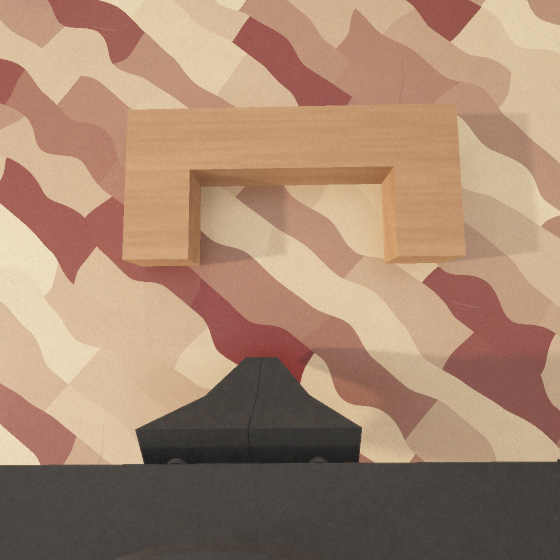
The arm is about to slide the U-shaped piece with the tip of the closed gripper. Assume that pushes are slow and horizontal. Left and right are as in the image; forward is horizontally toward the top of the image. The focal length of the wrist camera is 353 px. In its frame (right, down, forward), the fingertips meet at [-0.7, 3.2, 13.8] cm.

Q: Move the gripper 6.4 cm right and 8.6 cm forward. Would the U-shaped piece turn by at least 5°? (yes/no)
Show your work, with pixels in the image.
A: The push goes from [262, 362] to [418, 149].
In the image, it goes mostly up.
The center of mass is at [291, 172].
The push's line passes right of the center of mass.
Pushing up, right of the center of mass, turns it counterclockwise.
Answer: yes
